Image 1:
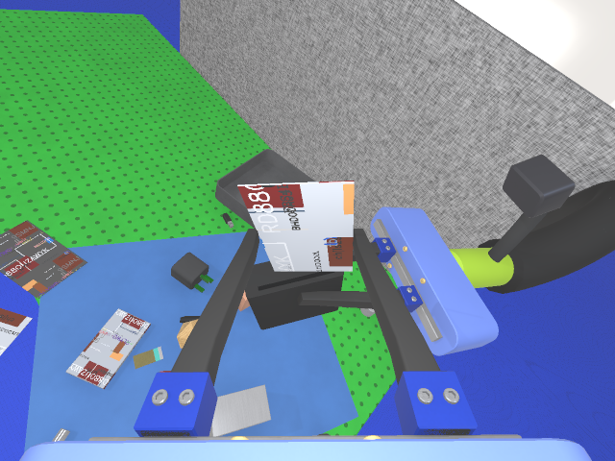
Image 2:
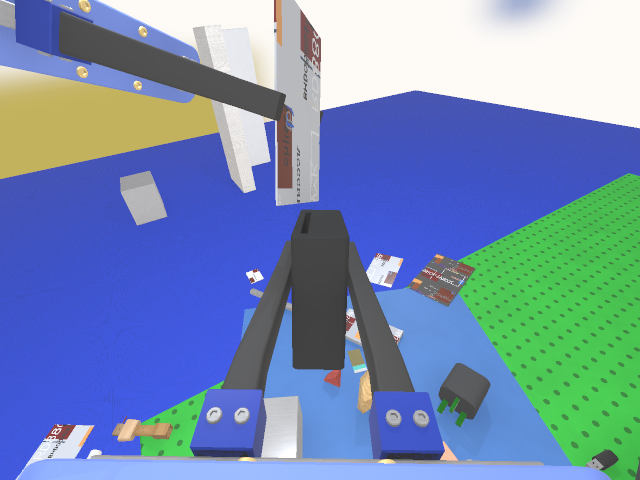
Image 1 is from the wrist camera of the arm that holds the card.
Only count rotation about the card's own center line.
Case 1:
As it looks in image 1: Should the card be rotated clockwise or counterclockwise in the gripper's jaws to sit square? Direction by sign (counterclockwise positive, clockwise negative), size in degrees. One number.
4

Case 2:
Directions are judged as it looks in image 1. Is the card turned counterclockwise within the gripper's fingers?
no
